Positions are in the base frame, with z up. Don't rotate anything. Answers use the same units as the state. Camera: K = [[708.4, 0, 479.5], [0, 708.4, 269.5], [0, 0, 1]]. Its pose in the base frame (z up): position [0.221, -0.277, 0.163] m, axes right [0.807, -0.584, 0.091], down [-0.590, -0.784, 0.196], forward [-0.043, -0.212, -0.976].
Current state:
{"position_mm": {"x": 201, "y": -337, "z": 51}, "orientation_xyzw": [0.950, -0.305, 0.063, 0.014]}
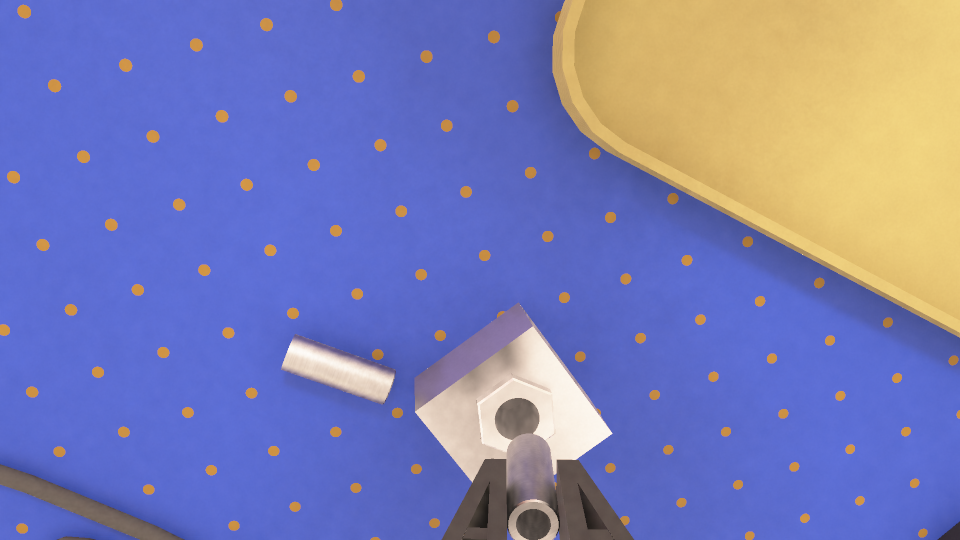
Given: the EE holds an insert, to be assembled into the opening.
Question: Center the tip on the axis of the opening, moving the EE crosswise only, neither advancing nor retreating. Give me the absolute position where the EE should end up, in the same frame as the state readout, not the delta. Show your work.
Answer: Now at {"x": 201, "y": -337, "z": 51}
Move by {"x": 1, "y": 2, "z": 0}
x: 201 + 1 = 202
y: -337 + 2 = -335
z: 51 + 0 = 51
=> {"x": 202, "y": -335, "z": 51}
